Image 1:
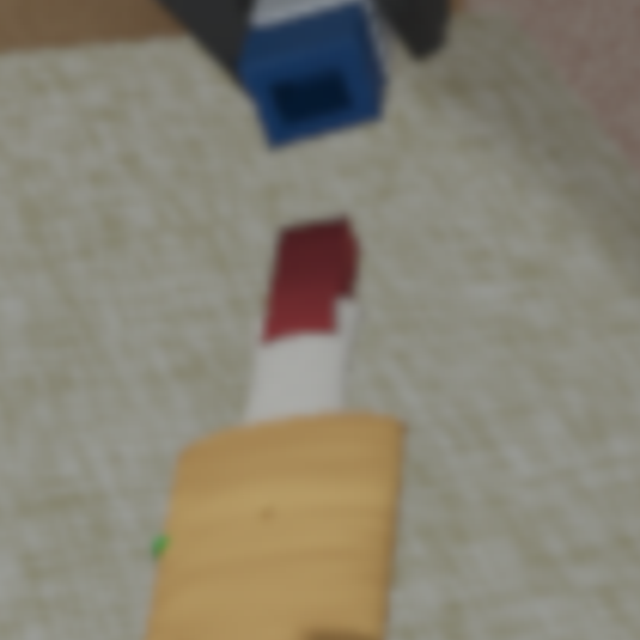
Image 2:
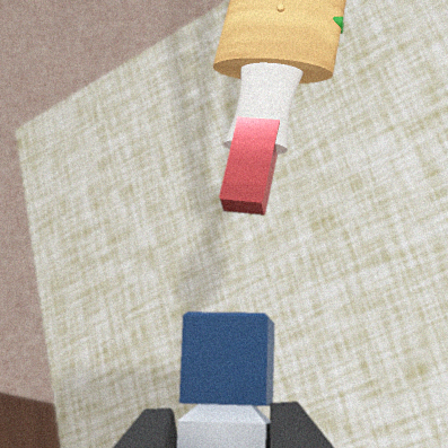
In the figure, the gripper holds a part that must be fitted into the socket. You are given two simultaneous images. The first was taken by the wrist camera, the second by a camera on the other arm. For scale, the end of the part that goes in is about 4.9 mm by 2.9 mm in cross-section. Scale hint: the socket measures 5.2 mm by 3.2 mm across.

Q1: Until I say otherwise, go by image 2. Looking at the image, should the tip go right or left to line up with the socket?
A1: Left

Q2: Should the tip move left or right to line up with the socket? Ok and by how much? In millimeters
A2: Left, 0.9 mm

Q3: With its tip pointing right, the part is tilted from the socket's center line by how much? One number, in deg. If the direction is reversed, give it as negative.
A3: -9

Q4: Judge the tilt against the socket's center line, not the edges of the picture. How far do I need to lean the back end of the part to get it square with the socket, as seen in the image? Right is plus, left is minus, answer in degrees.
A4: -9°

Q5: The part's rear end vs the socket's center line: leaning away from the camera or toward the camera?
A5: Away

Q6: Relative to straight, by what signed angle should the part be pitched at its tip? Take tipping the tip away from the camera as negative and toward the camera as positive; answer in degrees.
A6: -16°

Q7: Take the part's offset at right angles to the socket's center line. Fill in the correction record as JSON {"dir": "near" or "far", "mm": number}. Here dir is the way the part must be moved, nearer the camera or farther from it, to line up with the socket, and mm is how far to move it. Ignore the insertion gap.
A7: {"dir": "near", "mm": 5.1}

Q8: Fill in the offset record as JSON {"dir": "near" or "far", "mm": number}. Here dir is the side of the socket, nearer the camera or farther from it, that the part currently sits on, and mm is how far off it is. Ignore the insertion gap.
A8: {"dir": "far", "mm": 5.1}
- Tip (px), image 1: [320, 235]
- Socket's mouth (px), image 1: [310, 96]
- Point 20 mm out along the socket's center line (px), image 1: [287, 208]
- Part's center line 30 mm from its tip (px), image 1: [271, 580]
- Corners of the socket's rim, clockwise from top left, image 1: [267, 84], [339, 64], [354, 107], [282, 127]
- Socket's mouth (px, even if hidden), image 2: [230, 315]
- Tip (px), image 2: [242, 207]
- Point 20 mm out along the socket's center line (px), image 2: [236, 126]
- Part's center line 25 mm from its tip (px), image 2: [280, 32]
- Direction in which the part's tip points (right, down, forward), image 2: [-0.19, 0.89, -0.42]
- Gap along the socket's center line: 12.6 mm
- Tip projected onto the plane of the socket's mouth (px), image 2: [238, 320]
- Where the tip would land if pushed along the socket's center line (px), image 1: [332, 164]
